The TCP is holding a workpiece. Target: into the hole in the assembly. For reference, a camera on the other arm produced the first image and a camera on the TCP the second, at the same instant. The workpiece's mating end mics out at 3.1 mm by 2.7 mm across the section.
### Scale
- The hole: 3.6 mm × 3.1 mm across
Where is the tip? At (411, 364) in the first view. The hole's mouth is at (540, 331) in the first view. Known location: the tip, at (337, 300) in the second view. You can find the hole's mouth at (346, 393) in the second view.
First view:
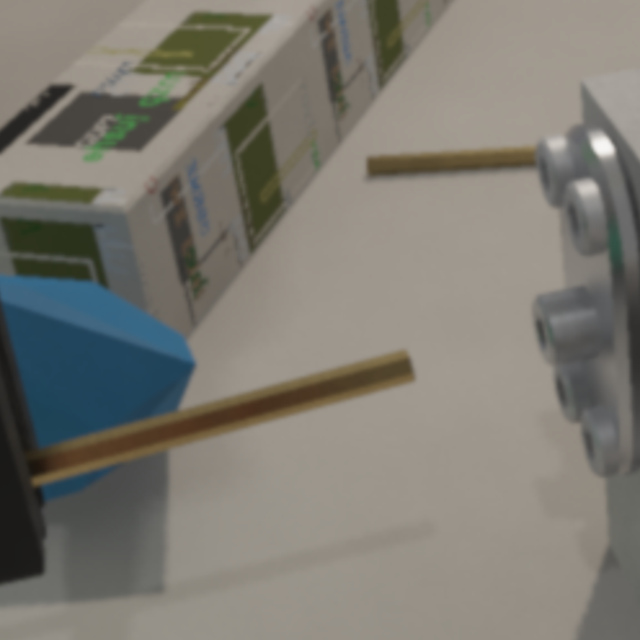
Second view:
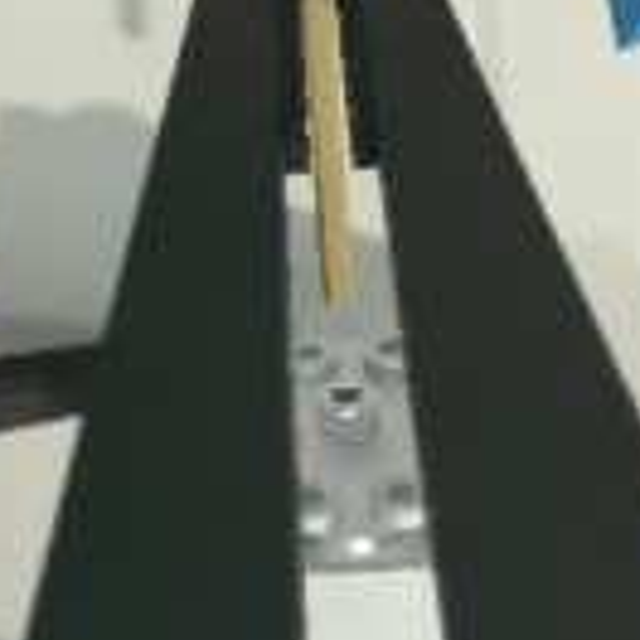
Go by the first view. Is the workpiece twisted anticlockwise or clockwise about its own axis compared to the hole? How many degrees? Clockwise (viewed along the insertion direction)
Hard to tell from this view: probably between 15° clockwise and 21° anticlockwise. I'd look again from closer, or from another side.
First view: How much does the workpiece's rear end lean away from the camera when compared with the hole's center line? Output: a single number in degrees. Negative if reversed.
+3
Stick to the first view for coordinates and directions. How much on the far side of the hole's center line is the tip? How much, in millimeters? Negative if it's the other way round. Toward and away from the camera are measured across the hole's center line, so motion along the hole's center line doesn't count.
+0.2
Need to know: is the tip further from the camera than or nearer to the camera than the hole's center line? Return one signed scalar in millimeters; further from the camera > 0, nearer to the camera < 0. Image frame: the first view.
+0.2
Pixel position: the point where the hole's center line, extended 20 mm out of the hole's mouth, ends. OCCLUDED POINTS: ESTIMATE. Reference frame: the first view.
(326, 377)
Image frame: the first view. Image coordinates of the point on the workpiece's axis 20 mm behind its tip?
(195, 424)
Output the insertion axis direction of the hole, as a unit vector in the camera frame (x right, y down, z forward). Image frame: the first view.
[0.96, -0.22, 0.17]
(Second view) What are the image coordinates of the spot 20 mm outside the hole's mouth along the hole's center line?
(333, 243)
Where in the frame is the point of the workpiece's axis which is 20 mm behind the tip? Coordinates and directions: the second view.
(325, 129)
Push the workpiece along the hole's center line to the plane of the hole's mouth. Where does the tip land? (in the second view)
(345, 390)
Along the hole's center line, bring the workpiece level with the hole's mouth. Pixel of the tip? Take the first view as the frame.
(541, 337)
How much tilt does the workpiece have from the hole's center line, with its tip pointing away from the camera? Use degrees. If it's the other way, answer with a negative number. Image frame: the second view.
-4
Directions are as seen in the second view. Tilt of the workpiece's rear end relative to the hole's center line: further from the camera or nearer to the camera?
further
